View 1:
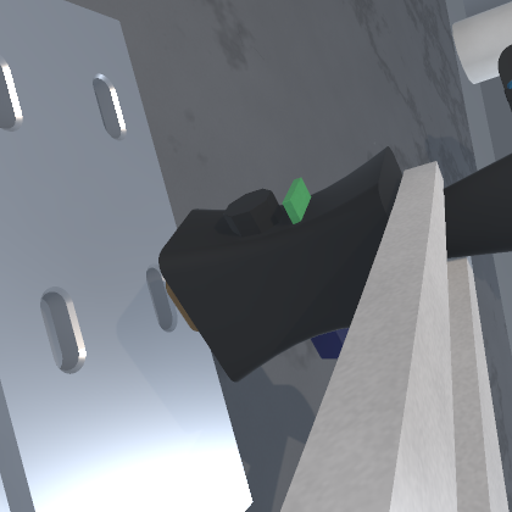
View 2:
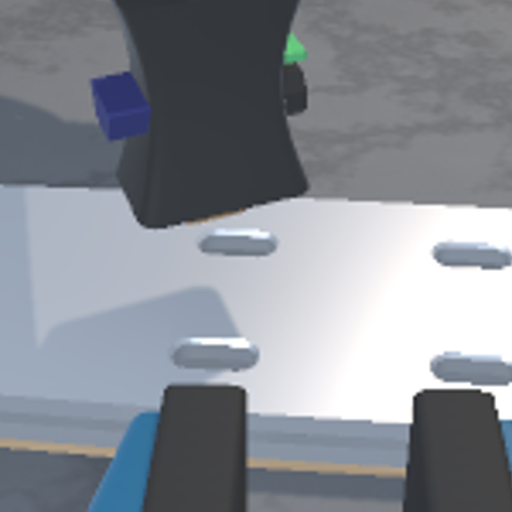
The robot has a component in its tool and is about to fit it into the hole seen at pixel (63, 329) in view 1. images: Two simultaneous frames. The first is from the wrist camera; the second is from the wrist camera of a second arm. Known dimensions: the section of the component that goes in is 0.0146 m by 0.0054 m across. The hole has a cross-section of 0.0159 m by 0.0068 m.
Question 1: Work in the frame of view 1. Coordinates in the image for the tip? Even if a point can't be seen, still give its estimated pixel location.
(184, 303)

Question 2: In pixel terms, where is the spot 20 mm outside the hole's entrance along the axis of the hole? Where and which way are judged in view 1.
(152, 304)

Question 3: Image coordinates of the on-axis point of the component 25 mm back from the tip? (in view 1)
(289, 272)

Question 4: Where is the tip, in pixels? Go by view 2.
(213, 211)

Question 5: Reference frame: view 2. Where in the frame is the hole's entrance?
(236, 242)

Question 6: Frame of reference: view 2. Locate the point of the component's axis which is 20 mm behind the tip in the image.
(208, 125)

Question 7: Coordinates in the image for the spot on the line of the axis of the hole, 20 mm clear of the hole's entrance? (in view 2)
(232, 166)

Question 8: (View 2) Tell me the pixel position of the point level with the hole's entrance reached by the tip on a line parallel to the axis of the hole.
(218, 282)

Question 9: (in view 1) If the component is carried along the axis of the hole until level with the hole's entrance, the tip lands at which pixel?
(109, 325)

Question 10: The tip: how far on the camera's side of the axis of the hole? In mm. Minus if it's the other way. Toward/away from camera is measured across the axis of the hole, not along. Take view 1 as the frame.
-12.8

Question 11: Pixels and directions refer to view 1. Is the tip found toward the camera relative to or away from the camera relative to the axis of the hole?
away

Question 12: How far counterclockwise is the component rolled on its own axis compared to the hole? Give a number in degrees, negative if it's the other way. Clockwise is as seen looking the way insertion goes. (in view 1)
26.8

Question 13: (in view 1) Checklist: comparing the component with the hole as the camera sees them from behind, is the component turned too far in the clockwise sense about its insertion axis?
No

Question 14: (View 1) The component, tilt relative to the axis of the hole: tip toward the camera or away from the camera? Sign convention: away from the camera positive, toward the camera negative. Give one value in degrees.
0.7

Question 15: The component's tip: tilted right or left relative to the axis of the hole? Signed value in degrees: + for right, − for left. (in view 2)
-0.7
